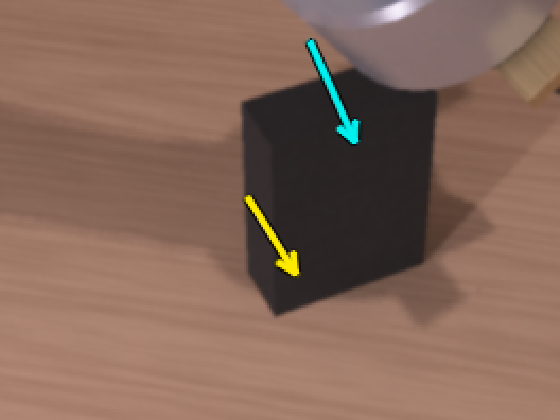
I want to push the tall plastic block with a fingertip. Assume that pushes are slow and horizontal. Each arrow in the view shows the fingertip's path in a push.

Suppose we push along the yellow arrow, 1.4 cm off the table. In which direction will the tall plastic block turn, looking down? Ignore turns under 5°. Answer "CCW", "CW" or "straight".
CCW
